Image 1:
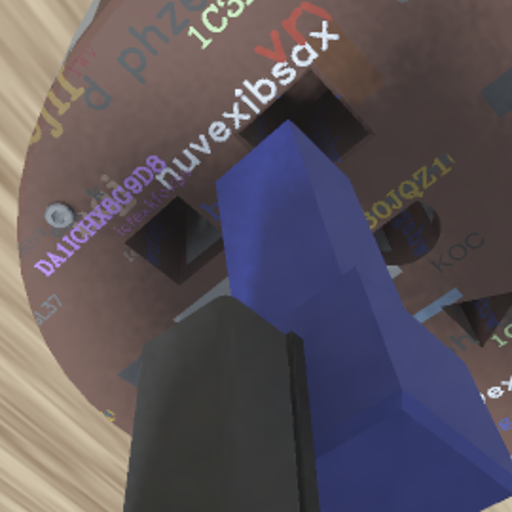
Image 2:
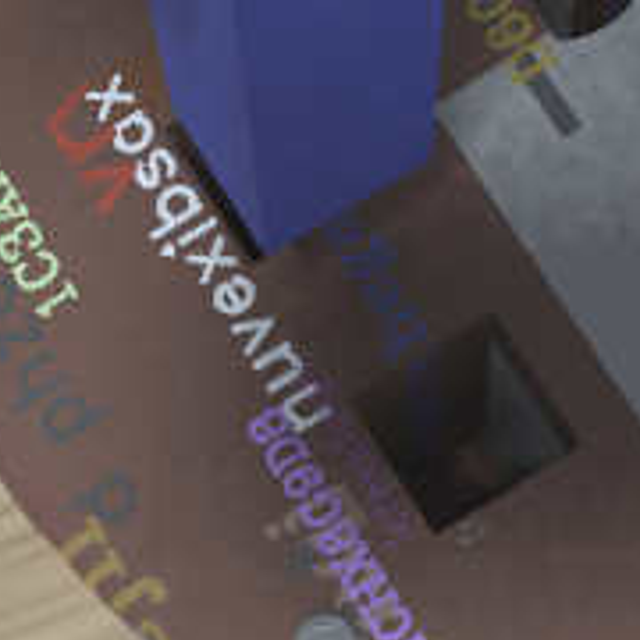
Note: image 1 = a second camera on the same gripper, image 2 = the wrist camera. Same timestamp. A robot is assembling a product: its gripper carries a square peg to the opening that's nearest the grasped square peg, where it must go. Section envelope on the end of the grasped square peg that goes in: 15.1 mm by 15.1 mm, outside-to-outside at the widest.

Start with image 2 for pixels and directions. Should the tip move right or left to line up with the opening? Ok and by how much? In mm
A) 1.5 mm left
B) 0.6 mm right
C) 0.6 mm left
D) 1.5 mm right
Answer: A
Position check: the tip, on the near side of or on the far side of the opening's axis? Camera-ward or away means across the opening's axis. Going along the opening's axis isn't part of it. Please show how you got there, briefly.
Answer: Image 2: tip at [300, 132], opening at [282, 141]
Image 1: tip at [282, 180], opening at [305, 135]
Let g be the gap along the axis, d the offset away from image 2's camera, and s the offset to the right in image 2
s ≈ 1.5 mm
In image 2 it looks 0.3 mm out along the axis: 0.57 g + 0.82 d - 0.01 s = 0.3
In image 1 it looks -5.5 mm across the axis (right is positive): 1.0 d + 0.05 s = -5.5
Solving: g = 8.6 mm, d = -5.6 mm
Final answer: Near side
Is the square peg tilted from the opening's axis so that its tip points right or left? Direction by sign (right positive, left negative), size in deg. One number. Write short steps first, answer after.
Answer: Tip at [300, 132]
10 mm back along its center line: [293, 37]
If it were straight, that would be at [284, 41]
The difference has a component of 9.5 px right
At about 14.16 px/mm, that's 9.5 / 14.16 = 0.7 mm
Its rear end leans asin(0.7 / 10) = 4° that way, so its tip points left
Final answer: -4
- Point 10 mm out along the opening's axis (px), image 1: [314, 163]
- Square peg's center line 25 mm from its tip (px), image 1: [311, 283]
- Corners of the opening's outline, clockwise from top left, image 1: [238, 135], [311, 70], [370, 135], [299, 193]
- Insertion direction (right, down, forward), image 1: [-0.03, -0.59, 0.81]
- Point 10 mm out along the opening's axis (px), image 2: [266, 60]
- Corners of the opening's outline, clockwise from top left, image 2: [163, 121], [314, 23], [406, 162], [251, 261]
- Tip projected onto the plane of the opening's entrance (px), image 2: [311, 197]
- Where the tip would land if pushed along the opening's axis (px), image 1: [276, 155]
